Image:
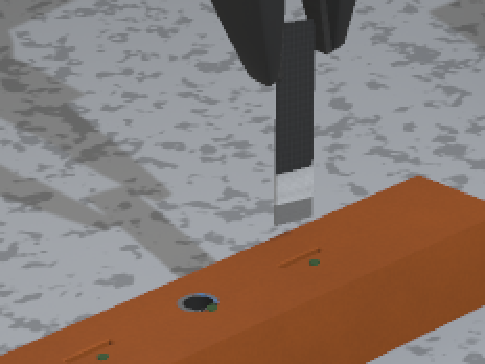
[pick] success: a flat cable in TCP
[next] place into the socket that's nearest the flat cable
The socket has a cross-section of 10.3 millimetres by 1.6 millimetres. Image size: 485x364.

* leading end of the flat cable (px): [293, 220]
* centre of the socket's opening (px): [300, 257]
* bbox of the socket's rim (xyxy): [277, 247, 322, 267]
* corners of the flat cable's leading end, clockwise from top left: [273, 225], [310, 215], [312, 216], [276, 225]
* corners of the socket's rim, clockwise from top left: [277, 264], [317, 247], [322, 249], [283, 267]
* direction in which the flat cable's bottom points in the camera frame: [-0.05, 0.94, 0.34]
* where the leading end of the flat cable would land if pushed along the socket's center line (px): [295, 254]
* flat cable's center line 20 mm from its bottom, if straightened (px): [287, 123]
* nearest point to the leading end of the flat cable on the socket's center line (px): [298, 223]
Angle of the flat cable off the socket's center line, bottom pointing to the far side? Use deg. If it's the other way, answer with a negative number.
-7
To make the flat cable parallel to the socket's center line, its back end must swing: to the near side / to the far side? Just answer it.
near side
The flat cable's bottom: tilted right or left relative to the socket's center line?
left
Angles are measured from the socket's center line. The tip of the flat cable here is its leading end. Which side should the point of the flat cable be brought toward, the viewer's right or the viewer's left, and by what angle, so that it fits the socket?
The viewer's right, 4°
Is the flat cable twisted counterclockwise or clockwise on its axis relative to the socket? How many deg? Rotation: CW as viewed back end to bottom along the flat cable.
0 degrees
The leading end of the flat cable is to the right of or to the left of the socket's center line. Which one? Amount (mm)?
0.9 mm left
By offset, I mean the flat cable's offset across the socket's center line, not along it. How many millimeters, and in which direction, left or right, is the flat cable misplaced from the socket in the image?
0.9 mm, left
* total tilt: 8 degrees
